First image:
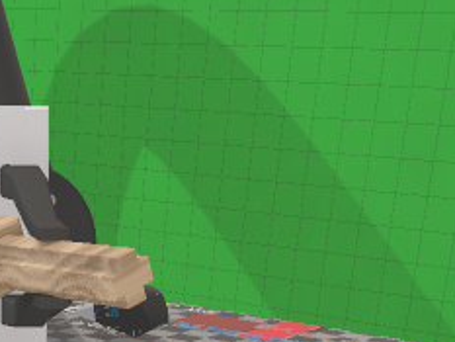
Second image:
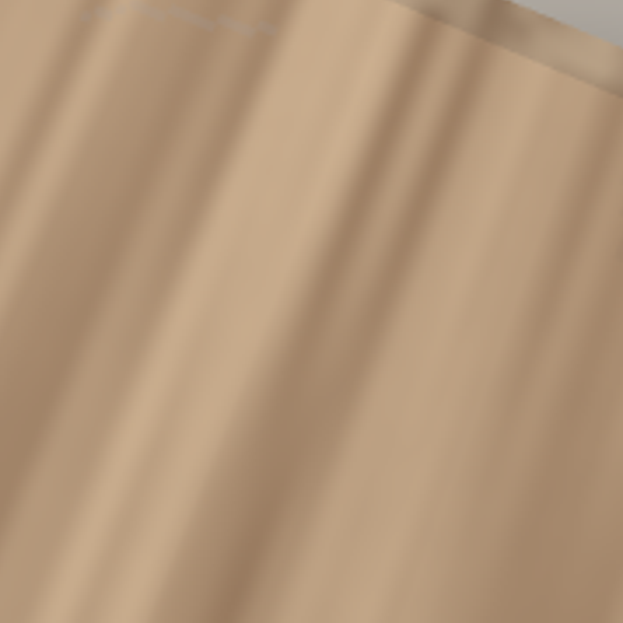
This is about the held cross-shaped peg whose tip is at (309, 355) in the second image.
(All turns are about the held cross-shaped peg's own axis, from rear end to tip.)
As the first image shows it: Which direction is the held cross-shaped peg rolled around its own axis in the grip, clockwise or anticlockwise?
Anticlockwise

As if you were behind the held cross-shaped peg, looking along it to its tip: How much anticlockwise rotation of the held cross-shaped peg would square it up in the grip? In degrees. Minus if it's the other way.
20

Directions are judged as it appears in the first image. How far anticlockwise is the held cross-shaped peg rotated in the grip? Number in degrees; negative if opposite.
20

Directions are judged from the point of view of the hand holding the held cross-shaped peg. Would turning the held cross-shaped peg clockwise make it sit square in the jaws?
No
